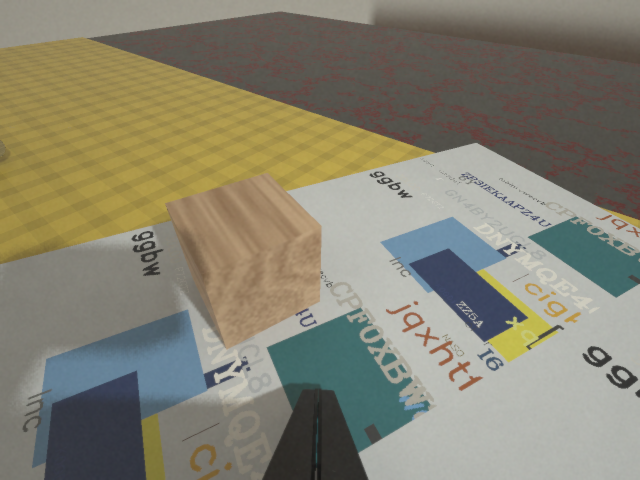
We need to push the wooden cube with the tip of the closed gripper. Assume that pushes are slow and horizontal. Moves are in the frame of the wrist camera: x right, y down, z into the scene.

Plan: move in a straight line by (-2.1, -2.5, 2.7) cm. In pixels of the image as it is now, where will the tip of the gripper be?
(268, 305)

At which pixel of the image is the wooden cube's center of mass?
(248, 256)

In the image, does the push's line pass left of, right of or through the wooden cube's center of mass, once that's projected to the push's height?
Through it

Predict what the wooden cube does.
It slides along with almost no turn.

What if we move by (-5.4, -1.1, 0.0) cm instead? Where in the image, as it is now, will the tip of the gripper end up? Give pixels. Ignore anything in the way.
(158, 363)
